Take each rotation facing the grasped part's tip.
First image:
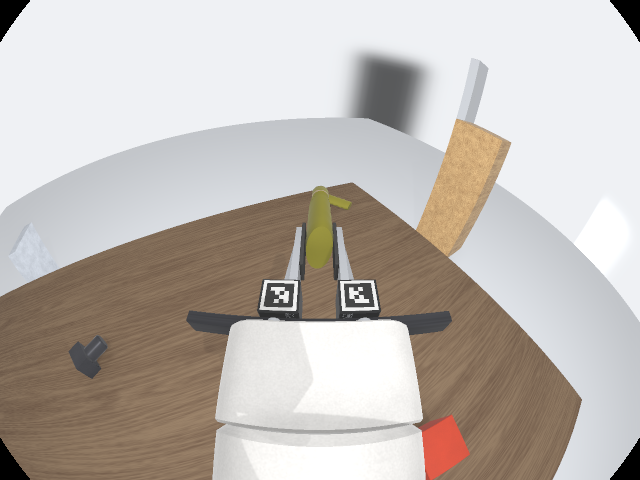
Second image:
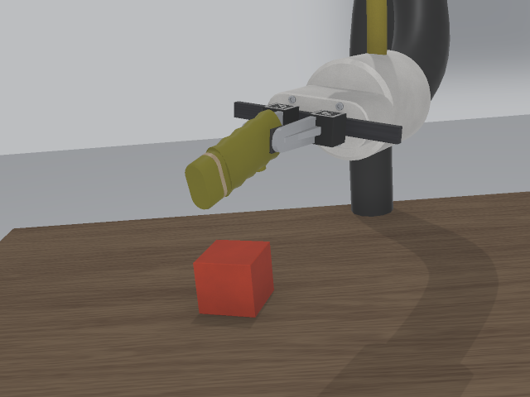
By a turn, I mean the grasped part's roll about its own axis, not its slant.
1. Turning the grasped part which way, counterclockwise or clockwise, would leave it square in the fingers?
clockwise
